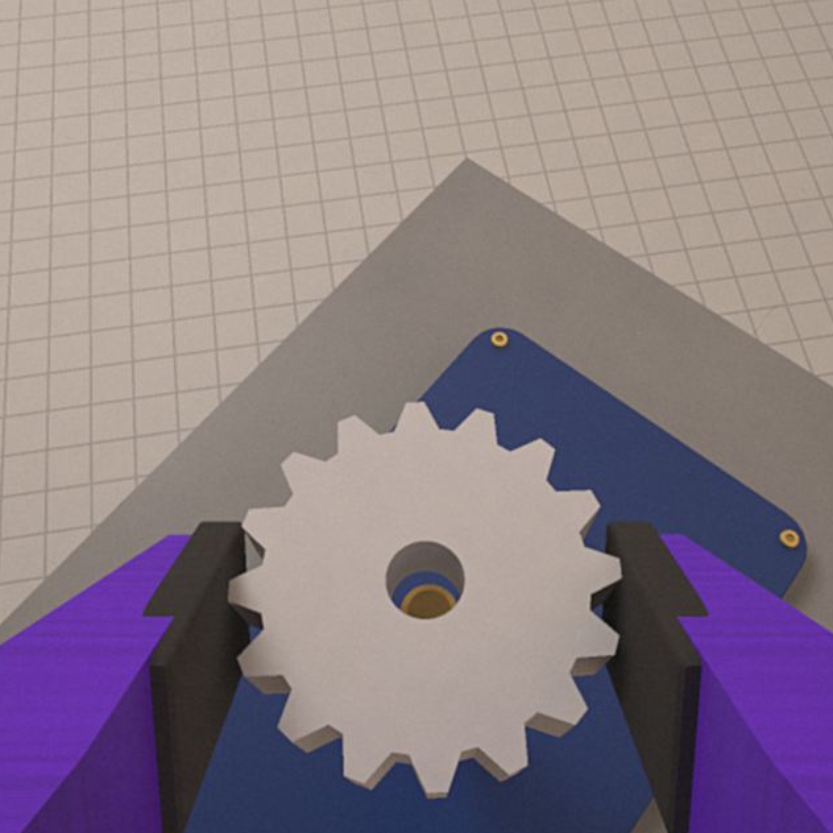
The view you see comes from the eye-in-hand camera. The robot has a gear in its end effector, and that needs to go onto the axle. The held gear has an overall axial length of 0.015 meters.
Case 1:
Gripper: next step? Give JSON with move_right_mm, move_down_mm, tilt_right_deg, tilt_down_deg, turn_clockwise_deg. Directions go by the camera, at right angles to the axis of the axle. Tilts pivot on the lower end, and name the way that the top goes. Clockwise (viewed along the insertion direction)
{"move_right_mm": 0.5, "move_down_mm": -0.3, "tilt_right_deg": 0, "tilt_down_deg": 0, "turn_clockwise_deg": 0}
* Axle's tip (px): [429, 611]
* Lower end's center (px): [425, 606]
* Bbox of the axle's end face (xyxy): [407, 589, 451, 633]
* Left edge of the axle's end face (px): [407, 611]
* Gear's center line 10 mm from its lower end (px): [425, 588]
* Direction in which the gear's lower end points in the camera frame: [0.01, 0.43, 0.90]
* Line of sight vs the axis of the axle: 12°
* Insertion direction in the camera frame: [0.00, 0.43, 0.90]
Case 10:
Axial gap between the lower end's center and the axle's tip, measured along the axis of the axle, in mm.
Unclear from nearly end-on: probably 0 to 10 mm. A look from the side would help.
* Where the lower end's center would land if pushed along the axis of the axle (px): [425, 613]
